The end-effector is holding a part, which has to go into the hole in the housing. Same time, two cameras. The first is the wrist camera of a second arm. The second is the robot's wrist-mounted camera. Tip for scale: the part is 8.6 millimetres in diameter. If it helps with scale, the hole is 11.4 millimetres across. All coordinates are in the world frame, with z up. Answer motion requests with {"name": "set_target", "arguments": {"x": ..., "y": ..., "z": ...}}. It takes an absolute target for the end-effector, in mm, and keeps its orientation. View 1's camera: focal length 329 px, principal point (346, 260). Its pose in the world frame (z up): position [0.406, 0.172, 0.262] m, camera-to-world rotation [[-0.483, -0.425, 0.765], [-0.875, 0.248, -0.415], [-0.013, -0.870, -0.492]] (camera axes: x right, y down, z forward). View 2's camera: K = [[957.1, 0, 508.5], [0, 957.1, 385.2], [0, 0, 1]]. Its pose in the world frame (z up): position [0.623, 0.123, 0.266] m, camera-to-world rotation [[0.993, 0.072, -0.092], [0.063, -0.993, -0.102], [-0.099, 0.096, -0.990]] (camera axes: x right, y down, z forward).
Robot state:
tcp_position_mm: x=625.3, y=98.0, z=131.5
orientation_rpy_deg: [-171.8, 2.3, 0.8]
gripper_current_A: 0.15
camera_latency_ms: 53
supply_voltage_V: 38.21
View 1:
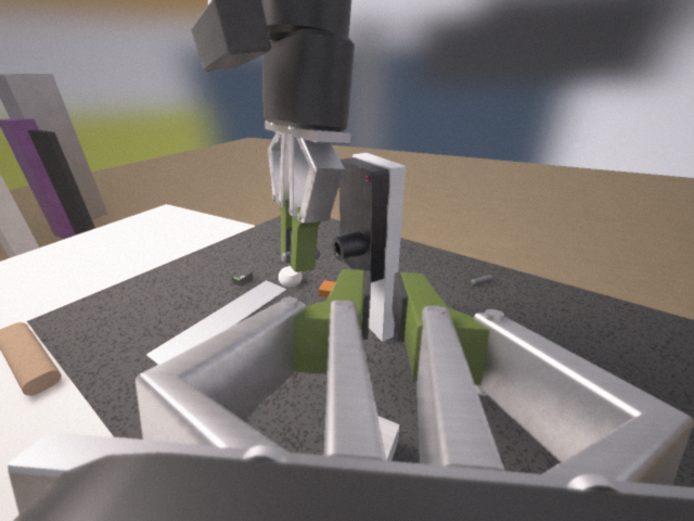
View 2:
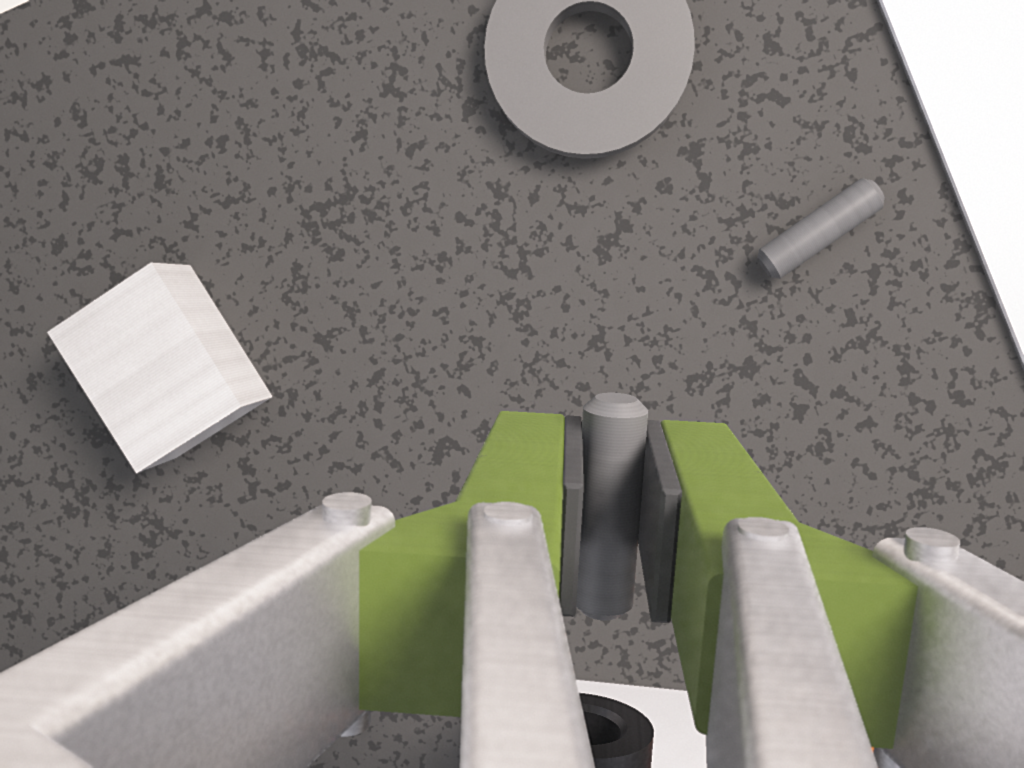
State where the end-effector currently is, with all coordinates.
x=625.3, y=98.0, z=131.5

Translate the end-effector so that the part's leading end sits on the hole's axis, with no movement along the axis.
{"name": "set_target", "arguments": {"x": 623.6, "y": 98.0, "z": 131.9}}

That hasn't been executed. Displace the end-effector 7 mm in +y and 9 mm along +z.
{"name": "set_target", "arguments": {"x": 625.3, "y": 105.0, "z": 140.5}}
